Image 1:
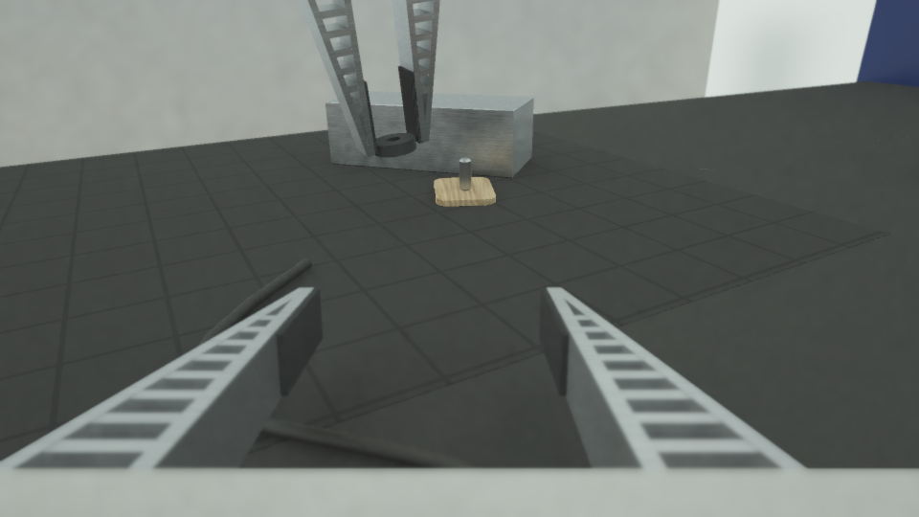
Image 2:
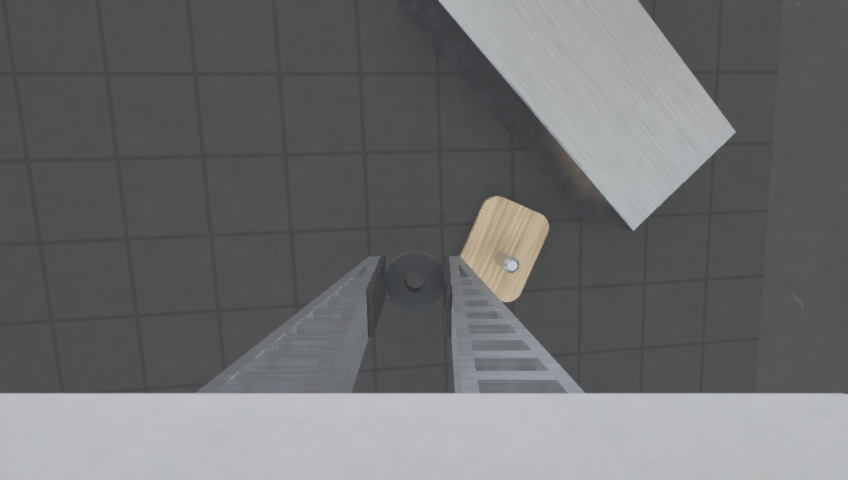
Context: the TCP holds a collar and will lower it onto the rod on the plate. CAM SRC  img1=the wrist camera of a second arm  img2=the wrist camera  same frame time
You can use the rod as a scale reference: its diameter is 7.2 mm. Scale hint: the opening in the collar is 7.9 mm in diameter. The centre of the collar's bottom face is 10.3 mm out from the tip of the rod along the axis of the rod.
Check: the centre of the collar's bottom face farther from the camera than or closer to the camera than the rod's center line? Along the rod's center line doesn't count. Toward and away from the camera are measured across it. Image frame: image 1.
closer
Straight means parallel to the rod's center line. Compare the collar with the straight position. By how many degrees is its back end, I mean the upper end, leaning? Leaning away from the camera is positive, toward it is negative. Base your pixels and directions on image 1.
-3°
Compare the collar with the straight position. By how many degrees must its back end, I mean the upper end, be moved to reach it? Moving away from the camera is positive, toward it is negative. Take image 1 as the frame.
+3°
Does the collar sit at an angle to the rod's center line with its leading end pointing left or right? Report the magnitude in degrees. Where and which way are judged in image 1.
right, 7°
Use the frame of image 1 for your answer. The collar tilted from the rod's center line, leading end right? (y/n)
yes
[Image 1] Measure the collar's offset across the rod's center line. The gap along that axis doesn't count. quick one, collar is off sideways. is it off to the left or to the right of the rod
to the left
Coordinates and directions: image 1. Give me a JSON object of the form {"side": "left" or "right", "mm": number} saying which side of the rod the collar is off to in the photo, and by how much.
{"side": "left", "mm": 38.9}
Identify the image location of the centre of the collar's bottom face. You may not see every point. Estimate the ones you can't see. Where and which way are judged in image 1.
(395, 150)
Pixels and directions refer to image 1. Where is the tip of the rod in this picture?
(465, 158)
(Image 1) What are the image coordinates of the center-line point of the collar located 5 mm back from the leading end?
(393, 141)
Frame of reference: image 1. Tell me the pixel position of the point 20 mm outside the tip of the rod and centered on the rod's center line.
(464, 123)
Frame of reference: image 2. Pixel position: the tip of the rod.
(512, 265)
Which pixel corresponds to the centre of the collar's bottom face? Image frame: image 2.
(415, 278)
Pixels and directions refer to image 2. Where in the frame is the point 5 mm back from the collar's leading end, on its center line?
(414, 281)
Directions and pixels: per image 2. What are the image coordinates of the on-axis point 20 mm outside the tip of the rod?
(527, 275)
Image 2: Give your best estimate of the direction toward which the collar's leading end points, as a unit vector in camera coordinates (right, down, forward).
[0.00, -0.13, 0.99]
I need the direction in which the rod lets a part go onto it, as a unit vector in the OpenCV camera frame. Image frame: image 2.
[-0.13, -0.13, 0.98]
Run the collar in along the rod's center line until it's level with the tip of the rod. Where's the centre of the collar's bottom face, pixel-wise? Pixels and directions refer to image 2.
(413, 273)
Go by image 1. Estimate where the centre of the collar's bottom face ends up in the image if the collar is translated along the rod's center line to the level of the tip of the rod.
(396, 169)
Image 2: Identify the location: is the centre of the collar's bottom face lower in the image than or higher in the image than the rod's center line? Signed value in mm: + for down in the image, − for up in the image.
2.1
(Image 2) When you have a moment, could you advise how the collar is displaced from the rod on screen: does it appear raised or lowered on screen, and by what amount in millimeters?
Lowered, 2.1 mm
